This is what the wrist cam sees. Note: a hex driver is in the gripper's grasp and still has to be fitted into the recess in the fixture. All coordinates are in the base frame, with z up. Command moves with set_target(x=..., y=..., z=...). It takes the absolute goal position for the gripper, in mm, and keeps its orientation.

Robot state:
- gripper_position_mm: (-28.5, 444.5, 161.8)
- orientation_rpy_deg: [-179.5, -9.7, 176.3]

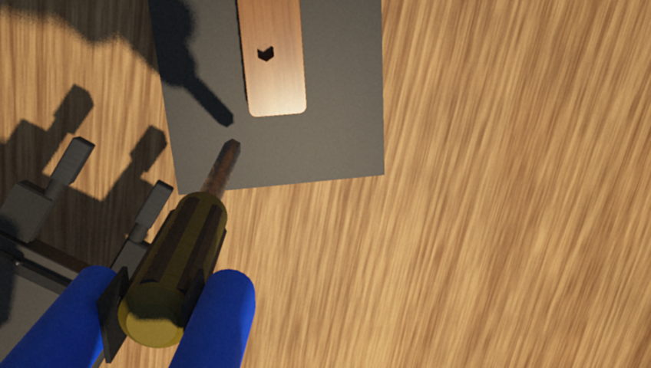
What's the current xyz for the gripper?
(-28.5, 444.5, 161.8)
